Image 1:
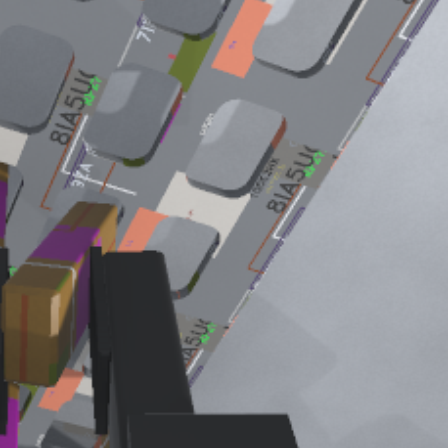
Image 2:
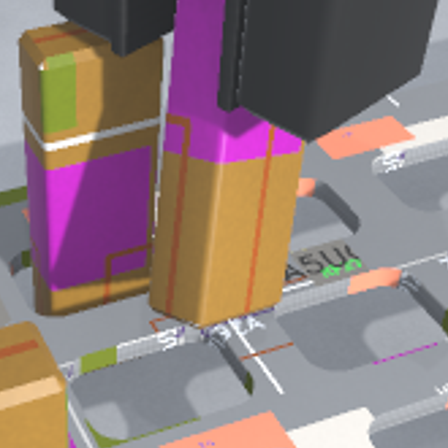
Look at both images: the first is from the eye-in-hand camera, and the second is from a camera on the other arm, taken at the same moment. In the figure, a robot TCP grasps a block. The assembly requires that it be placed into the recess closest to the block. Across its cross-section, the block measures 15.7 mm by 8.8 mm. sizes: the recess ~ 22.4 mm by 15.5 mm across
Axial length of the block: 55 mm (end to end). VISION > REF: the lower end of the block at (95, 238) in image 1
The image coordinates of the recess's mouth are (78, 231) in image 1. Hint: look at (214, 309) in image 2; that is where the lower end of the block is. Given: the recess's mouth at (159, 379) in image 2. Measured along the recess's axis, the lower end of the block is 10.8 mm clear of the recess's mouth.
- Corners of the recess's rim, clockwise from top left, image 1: (64, 181), (130, 201), (92, 277), (29, 259)
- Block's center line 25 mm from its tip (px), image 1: (70, 275)
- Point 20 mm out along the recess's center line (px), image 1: (82, 287)
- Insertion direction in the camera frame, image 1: [0.00, -0.55, 0.84]
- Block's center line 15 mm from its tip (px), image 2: (229, 189)
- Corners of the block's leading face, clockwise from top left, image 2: (154, 312), (228, 291), (272, 307), (198, 329)
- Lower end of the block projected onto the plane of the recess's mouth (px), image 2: (207, 369)
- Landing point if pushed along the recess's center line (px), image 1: (92, 209)
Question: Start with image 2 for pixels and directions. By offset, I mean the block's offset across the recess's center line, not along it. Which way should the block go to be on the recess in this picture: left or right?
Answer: left
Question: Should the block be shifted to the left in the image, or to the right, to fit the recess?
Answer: It should be shifted to the left.
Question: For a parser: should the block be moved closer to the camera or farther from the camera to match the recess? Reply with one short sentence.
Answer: It should be moved closer to the camera.
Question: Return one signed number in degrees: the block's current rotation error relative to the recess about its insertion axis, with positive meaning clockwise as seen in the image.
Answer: -21
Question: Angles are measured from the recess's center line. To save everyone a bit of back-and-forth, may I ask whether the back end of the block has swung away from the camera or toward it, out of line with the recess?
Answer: Away
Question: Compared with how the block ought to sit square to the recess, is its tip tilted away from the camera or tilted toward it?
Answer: Toward it
